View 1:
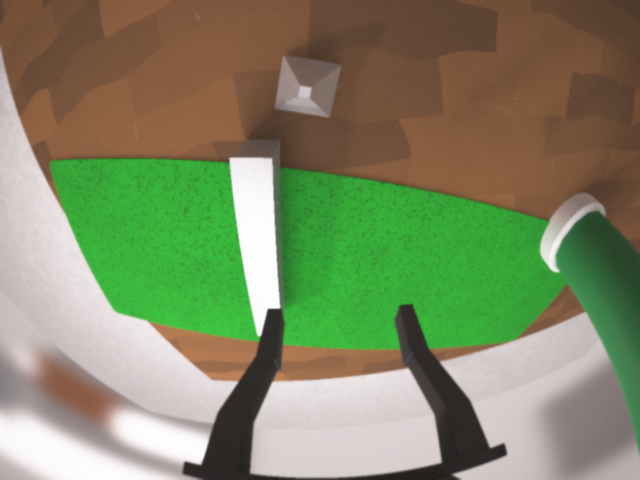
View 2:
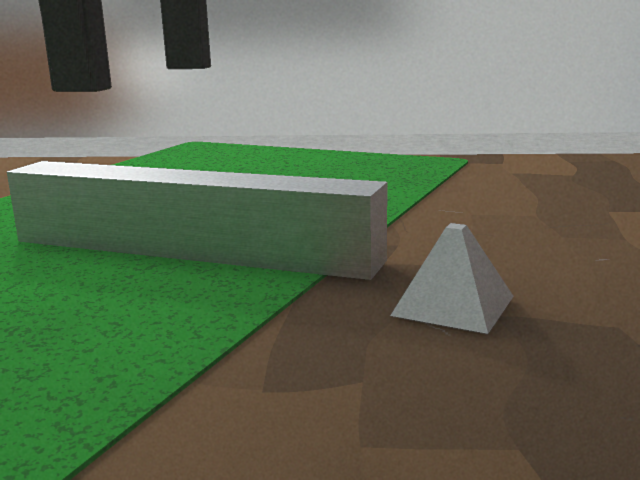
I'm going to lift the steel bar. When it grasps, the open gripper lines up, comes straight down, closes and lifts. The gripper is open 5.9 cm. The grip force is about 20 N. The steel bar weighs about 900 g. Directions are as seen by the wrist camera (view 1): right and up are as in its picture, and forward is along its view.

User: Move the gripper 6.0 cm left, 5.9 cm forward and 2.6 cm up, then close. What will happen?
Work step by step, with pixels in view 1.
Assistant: Open fingertips: (215, 257) and (292, 257)
Their height above the table: 1.4 cm
Way in: clear.
The fingers overlap it by 1.8 cm from their tips.
Width at the pads: 2.2 cm
Once gripped, the pads press on it head-on.
Weight: about 900 g
Center of mass: (264, 258), 0.1 cm horizontally from the middle of where it's gripped
The pads can hold that.
Answer: It's held firmly, and lifts cleanly.
